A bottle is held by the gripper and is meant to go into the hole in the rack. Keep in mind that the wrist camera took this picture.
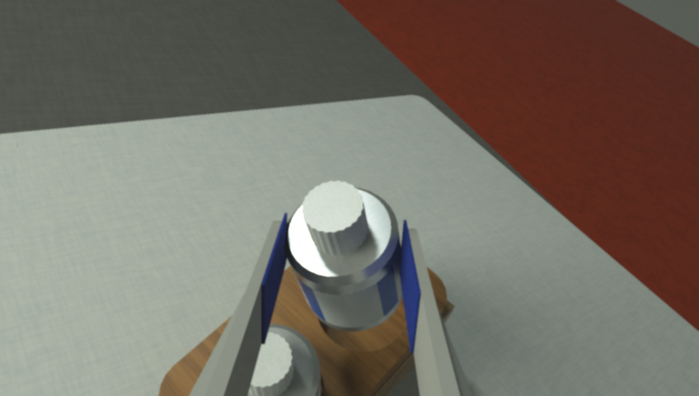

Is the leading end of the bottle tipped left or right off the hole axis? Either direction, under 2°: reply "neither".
Right
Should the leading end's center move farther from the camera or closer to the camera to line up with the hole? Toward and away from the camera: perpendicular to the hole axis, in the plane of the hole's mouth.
Farther
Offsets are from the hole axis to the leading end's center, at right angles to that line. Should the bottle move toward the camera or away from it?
away
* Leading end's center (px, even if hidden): [355, 286]
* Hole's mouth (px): [362, 306]
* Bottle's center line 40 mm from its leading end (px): [337, 221]
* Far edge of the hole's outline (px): [367, 265]
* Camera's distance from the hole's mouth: 21.6 cm
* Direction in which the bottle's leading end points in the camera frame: [0.13, 0.59, 0.80]
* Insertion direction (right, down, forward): [-0.04, 0.59, 0.81]
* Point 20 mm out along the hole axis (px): [366, 282]
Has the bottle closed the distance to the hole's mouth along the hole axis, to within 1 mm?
No
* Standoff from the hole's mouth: 31.1 mm
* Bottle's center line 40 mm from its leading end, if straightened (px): [362, 221]
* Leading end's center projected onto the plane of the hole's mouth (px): [351, 322]
